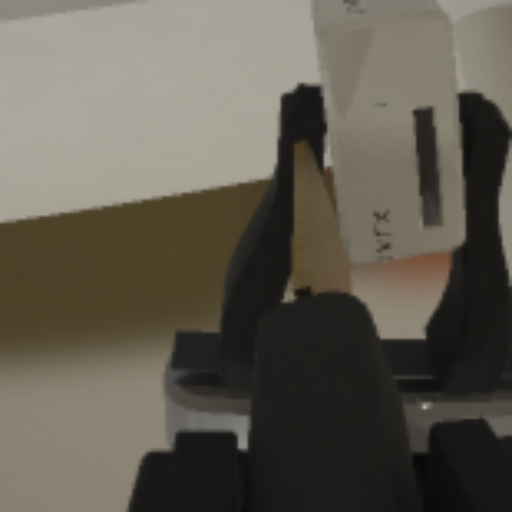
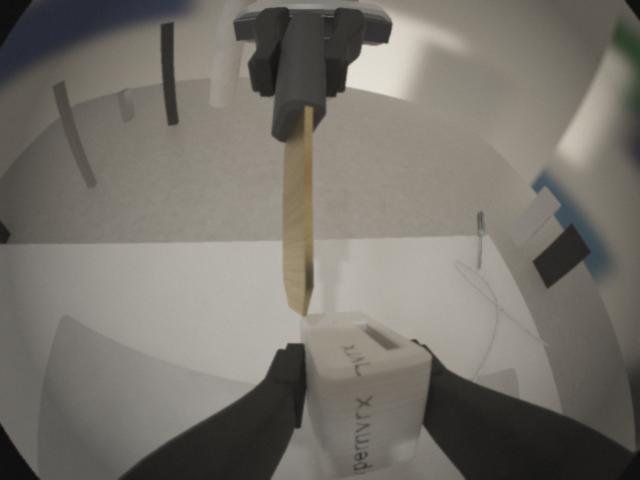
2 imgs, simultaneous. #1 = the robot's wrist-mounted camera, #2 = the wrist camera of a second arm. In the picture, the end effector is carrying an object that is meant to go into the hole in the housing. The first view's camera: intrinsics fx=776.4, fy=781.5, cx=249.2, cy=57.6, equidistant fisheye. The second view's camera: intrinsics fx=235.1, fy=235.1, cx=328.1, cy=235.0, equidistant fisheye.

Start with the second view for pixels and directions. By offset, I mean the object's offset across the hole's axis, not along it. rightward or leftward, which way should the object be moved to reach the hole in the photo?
rightward
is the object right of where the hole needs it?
no
